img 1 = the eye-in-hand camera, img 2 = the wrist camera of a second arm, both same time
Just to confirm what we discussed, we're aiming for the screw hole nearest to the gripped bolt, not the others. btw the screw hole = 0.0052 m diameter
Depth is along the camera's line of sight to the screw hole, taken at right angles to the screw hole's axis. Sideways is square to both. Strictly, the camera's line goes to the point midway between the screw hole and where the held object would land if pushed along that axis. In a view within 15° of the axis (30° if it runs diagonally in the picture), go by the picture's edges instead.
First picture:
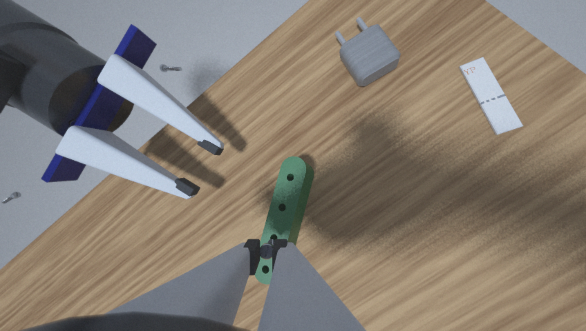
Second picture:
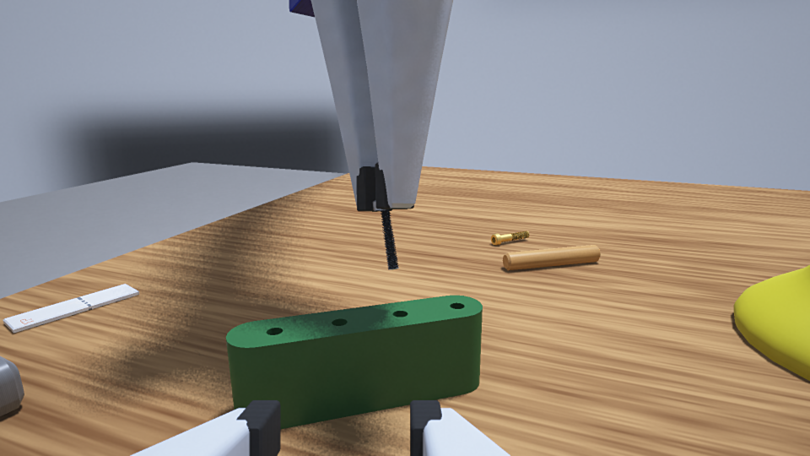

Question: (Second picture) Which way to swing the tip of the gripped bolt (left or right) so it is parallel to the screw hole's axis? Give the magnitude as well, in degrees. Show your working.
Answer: Tip at x=393, y=268
10 mm back along its center line: x=389, y=239
If it were straight, that would be at x=393, y=241
The difference has a component of 4.0 px left
At about 2.96 px/mm, that's 4.0 / 2.96 = 1.4 mm
Its back end leans asin(1.4 / 10) = 8° that way, so its tip points right
So: 8° left
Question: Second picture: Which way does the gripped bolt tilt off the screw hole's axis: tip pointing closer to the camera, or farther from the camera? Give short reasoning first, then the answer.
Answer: Tip at x=393, y=268
10 mm back along its center line: x=389, y=239
If it were straight, that would be at x=393, y=241
The difference has a component of 2.1 px farther from the camera
At about 0.9 px/mm, that's 2.1 / 0.9 = 2.3 mm
Its back end leans asin(2.3 / 10) = 13° that way, so its tip points closer to the camera
So: closer
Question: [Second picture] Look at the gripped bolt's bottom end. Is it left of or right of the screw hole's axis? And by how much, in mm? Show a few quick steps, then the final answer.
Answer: Tip at x=393, y=268, screw hole at x=400, y=313
Gap along the axis ≈ 15.3 mm
Pushed straight in, it lands at x=394, y=309
Its miss has a component of 6.2 px left
Scale that way ≈ 2.89 px/mm
Offset = 6.2 / 2.89 = 2.1 mm
So: 2.1 mm left
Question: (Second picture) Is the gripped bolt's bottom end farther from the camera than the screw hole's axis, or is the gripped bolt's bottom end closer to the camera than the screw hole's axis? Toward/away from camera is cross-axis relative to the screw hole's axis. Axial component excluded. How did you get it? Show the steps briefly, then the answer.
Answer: The second picture: tip at x=393, y=268, screw hole at x=400, y=313
The first picture: tip at x=271, y=242, screw hole at x=273, y=238
Let g be the gap along the axis, d the offset away from the second picture's camera, and s the offset to the right in the second picture
s ≈ -2.2 mm
In the second picture it looks 15.2 mm out along the axis: 0.9 g + 0.43 d = 15.2
In the first picture it looks 1.6 mm across the axis (down is positive): 0.84 d + 0.54 s = 1.6
Solving: g = 15.3 mm, d = 3.3 mm
So: farther
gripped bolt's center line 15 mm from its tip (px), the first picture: x=268, y=247
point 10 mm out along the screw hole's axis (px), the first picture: x=268, y=240
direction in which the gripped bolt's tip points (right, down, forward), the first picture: [0.00, 0.15, 0.99]
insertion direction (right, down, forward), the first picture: [0.26, 0.14, 0.95]
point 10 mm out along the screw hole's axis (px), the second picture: x=400, y=286
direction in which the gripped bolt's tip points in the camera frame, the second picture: [0.14, 0.99, 0.06]
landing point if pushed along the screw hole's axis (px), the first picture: x=279, y=238
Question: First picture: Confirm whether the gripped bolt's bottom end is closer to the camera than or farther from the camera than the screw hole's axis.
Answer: closer
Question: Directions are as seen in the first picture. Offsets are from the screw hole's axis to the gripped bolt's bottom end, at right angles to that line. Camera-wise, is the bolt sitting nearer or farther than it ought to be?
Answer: nearer
